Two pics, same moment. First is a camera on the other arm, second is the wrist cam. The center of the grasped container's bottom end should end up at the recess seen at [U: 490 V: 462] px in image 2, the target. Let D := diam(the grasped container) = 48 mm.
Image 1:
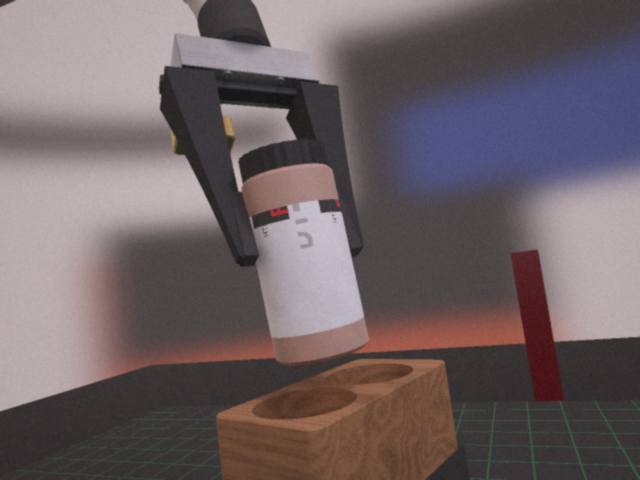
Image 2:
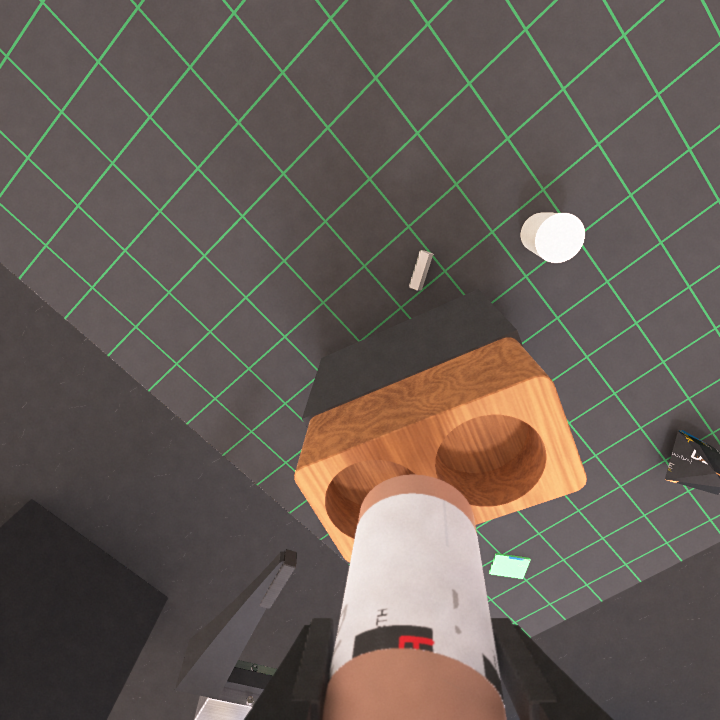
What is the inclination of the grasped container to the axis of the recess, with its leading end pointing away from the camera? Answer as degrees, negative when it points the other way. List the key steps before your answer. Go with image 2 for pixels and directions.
If it were straight, the grasped container would be seen about 42° from end-on
It's seen about 41° from end-on
Its back end leans 42 - 41 = 1° toward the camera, so its leading end points away from the camera
=> 1

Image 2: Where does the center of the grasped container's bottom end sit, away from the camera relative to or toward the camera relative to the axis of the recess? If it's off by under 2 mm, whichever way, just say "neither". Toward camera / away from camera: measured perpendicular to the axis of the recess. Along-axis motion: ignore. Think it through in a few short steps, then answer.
Image 2: leading end at (416, 518), recess at (490, 462)
Image 1: leading end at (323, 352), recess at (369, 373)
Let g be the gap along the axis, d the offset away from image 2's camera, and s the offset to the right in image 2
s ≈ -37.0 mm
In image 2 it looks 11.9 mm out along the axis: 0.61 g + 0.79 d + 0.12 s = 11.9
In image 1 it looks 12.7 mm out along the axis: 0.98 g - 0.14 d + 0.15 s = 12.7
Solving: g = 19.4 mm, d = 5.7 mm
=> Away

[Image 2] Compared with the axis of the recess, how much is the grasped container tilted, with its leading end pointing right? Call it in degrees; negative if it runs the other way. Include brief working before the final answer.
Leading end at (416, 518)
50 mm back along its center line: (414, 628)
If it were straight, that would be at (428, 630)
The difference has a component of 13.4 px left
At about 3.11 px/mm, that's 13.4 / 3.11 = 4.3 mm
Its back end leans asin(4.3 / 50) = 5° that way, so its leading end points right
=> 5

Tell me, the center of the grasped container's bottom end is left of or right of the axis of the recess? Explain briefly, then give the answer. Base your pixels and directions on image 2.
Leading end at (416, 518), recess at (490, 462)
Gap along the axis ≈ 19.4 mm
Pushed straight in, it lands at (412, 489)
Its miss has a component of 81.7 px left
Scale that way ≈ 2.21 px/mm
Offset = 81.7 / 2.21 = 37.0 mm
=> Left
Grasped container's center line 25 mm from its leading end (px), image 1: (312, 303)
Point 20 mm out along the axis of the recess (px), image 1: (364, 337)
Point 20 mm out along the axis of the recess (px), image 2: (501, 491)
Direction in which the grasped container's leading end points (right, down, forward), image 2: [0.13, -0.37, 0.92]
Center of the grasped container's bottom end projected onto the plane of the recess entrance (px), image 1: (328, 391)

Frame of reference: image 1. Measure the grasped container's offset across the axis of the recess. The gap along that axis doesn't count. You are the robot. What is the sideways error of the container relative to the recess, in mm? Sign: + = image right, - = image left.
-23.1 mm

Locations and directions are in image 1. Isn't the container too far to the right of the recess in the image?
No

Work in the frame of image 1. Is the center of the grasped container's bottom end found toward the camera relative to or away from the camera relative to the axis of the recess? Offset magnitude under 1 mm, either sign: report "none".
Toward

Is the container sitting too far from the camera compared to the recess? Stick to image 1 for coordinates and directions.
No
